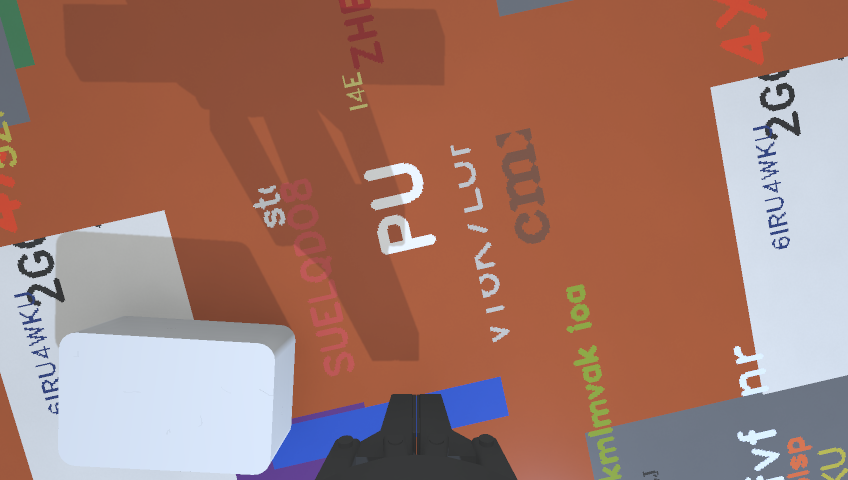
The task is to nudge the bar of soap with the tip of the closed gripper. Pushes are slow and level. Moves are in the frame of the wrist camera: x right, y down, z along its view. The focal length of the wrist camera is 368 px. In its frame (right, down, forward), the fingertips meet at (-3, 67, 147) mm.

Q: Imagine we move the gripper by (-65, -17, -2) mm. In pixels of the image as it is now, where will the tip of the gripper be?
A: (251, 367)

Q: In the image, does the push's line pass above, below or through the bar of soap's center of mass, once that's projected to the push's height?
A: Above it

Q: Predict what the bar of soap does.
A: It slides, and turns counterclockwise by about 10° (seen from above).
